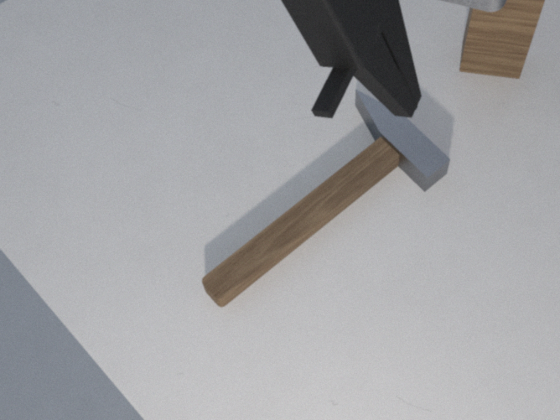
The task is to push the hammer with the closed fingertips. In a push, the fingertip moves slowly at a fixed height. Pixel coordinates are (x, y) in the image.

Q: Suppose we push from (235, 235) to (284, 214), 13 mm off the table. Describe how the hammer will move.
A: It slides along with almost no turn.
